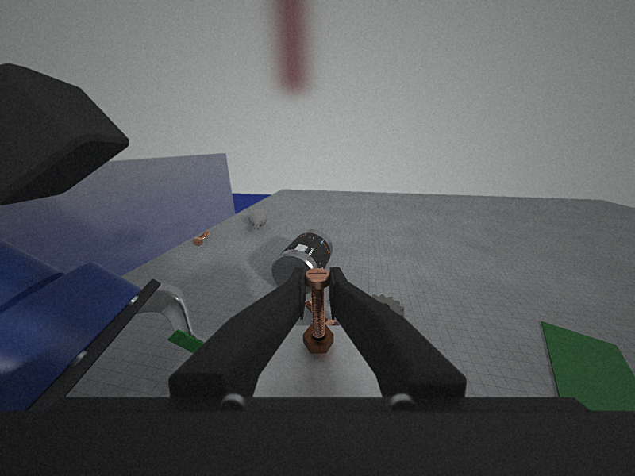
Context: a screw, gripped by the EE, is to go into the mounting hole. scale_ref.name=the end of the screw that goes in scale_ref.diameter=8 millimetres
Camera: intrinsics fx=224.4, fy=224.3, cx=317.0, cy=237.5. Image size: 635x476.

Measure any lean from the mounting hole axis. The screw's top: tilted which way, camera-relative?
Away from the camera.
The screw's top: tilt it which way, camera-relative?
Toward the camera.
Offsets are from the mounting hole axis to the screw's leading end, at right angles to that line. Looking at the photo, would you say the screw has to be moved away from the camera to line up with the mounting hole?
Yes
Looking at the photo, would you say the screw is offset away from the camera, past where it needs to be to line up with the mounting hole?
No
